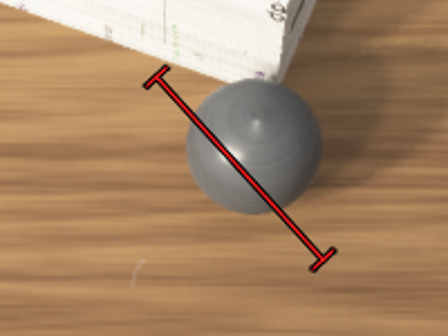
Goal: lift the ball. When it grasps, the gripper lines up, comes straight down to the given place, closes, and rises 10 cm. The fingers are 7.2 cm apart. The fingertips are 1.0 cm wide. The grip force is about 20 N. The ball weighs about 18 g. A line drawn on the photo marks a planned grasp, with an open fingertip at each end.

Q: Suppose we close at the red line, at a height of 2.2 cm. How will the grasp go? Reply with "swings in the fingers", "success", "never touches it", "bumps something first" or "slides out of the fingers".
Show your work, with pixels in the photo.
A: Open fingertips: (156, 76) and (323, 259)
Way in: clear.
The fingers overlap it by 1.6 cm from their tips.
Width at the pads: 3.6 cm
Once gripped, the pads press on it about 20° from head-on.
Weight: about 18 g
Center of mass: (254, 146), 0.8 cm horizontally from the middle of where it's gripped
The pads can hold that.
Answer: success
